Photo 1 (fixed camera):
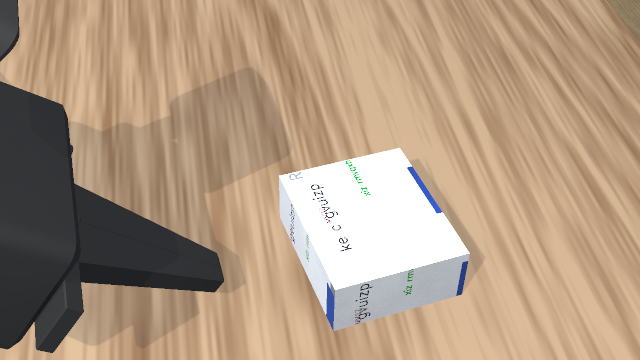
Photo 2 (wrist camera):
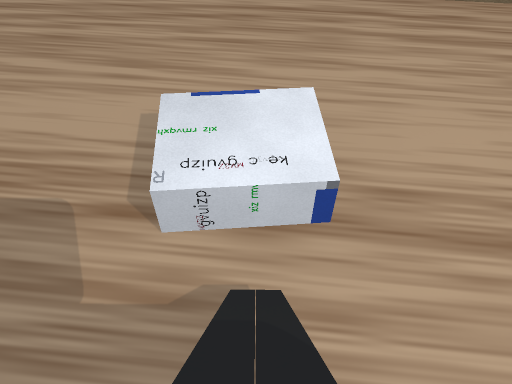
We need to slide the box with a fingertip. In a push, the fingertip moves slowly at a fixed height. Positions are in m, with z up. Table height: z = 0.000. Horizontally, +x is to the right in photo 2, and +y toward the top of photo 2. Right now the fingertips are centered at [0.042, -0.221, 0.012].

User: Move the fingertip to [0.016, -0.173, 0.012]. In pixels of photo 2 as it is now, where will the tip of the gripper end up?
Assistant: [186, 177]

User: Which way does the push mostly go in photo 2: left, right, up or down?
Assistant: up

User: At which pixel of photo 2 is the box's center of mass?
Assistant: [242, 155]

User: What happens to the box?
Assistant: It slides, and turns clockwise by about 20° (seen from above).
